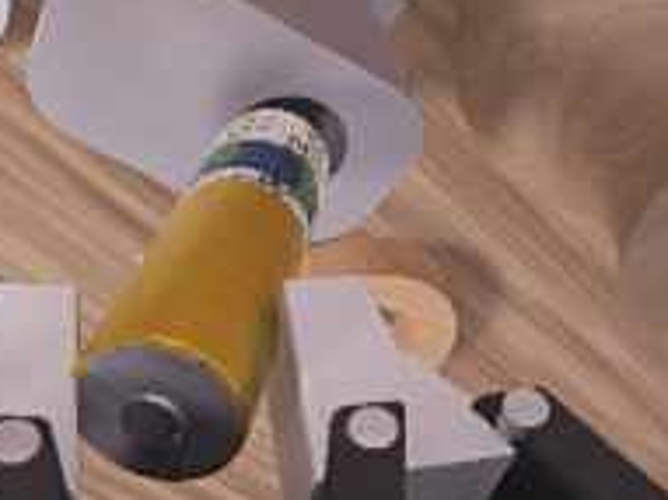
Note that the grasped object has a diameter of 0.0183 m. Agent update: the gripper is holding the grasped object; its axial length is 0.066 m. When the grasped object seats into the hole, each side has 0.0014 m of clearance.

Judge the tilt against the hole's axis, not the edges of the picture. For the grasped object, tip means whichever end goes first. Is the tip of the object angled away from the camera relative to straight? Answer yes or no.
yes
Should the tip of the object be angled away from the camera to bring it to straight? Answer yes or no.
no
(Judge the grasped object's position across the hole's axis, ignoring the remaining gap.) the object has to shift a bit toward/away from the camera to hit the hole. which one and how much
away, 4.4 mm
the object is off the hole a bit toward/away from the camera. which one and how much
toward, 4.4 mm
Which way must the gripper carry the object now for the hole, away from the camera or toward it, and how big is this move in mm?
Away from the camera, 4.4 mm.
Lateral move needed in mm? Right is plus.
2.7 mm
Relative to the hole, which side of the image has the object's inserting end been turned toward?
Right
